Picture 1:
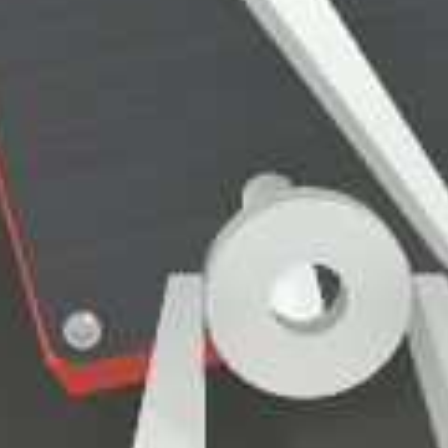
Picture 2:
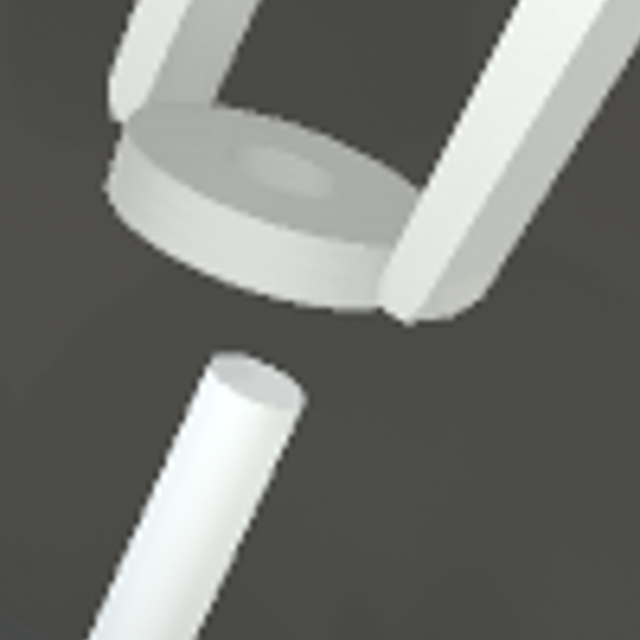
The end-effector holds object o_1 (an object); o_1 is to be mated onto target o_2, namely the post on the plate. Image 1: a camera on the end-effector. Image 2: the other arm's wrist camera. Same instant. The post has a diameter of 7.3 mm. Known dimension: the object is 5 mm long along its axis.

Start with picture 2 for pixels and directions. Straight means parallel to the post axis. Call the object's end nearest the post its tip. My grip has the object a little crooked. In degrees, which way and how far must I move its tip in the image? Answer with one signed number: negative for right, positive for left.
4°
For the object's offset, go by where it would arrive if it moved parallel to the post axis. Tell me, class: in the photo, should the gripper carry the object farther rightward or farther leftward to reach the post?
It should carry it farther rightward.
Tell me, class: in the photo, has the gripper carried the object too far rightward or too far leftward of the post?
It has carried it too far leftward.
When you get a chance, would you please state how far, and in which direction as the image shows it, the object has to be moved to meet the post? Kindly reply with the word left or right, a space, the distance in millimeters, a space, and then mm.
right 4 mm
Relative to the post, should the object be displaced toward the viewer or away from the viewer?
Away from the viewer
